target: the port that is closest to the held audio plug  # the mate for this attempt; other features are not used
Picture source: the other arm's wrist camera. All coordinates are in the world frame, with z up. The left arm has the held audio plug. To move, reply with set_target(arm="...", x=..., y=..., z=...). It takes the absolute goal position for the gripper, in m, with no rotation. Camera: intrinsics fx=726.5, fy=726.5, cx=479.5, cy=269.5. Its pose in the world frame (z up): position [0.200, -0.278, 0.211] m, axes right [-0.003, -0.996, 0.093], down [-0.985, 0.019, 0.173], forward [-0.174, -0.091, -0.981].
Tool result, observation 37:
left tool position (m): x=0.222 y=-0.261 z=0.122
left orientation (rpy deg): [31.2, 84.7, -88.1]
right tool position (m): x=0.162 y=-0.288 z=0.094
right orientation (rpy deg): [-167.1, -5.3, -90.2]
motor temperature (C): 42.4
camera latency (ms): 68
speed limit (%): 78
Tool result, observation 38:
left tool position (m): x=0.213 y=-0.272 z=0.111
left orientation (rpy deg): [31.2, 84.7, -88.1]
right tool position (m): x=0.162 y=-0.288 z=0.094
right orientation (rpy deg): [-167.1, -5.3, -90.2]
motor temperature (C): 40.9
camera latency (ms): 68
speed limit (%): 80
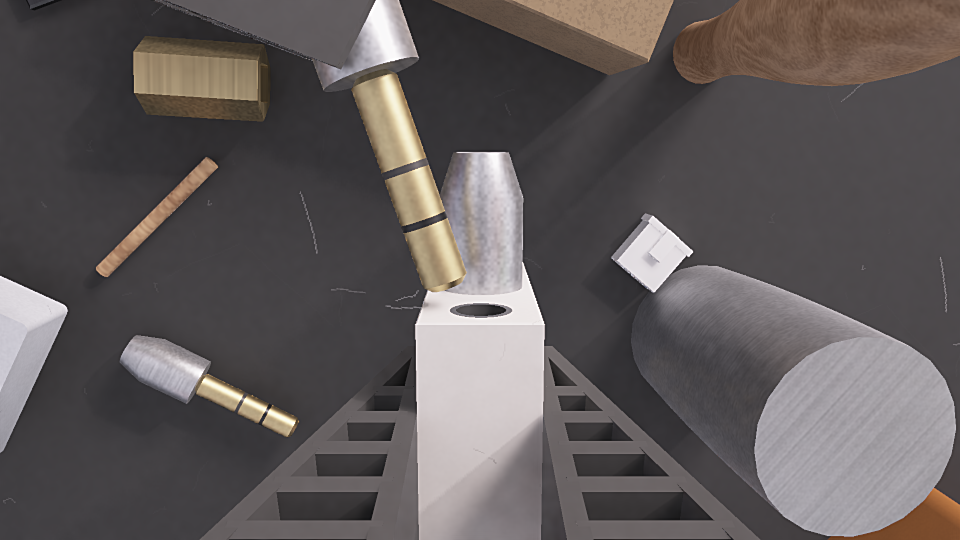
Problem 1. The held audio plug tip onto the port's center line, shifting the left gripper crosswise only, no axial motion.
set_target(arm="left", x=0.213, y=-0.277, z=0.112)

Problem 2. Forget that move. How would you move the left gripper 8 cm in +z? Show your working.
Now at x=0.213 y=-0.272 z=0.111
Move by x=0.000 y=0.000 z=0.080
x: 0.213 + 0.000 = 0.213
y: -0.272 + 0.000 = -0.272
z: 0.111 + 0.080 = 0.191
Answer: set_target(arm="left", x=0.213, y=-0.272, z=0.191)
